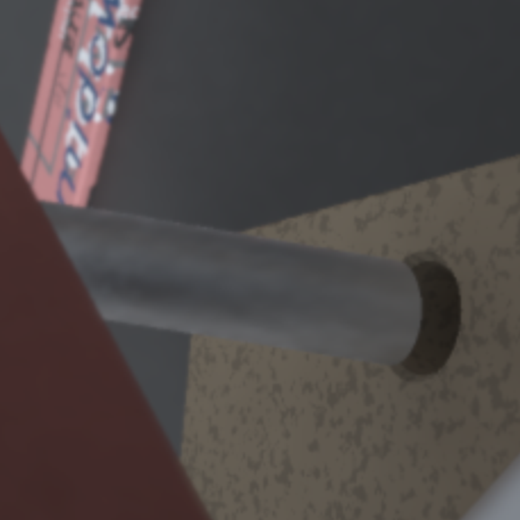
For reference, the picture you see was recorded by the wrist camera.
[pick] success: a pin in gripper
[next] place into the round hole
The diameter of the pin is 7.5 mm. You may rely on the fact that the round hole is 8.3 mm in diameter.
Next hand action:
Tilt the pin's rear end 3° toward the top of the picture and 3° to the near side, pivoting on its tip. Then slide it straight in.
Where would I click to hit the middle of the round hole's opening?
(417, 315)
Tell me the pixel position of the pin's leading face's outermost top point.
(396, 260)
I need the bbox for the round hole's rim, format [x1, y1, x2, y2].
[382, 259, 455, 373]
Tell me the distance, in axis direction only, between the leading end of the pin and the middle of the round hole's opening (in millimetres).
2
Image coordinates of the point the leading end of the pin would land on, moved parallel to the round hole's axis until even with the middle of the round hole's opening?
(417, 317)
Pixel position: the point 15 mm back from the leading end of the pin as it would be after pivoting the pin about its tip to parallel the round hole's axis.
(197, 268)
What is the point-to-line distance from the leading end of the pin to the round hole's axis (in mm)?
0
